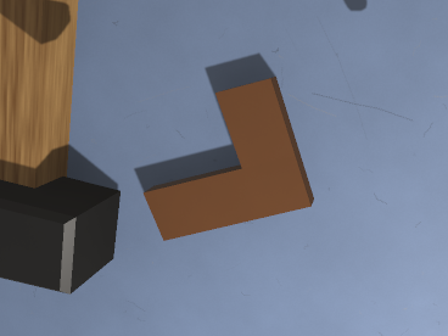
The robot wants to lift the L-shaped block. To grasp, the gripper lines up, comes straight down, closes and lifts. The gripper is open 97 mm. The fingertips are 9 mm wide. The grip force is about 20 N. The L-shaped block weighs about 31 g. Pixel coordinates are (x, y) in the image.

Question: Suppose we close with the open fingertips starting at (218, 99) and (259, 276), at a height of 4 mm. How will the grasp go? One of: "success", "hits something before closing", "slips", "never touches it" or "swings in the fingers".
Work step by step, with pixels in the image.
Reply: Way in: a finger hits the L-shaped block at (219, 100).
Answer: hits something before closing
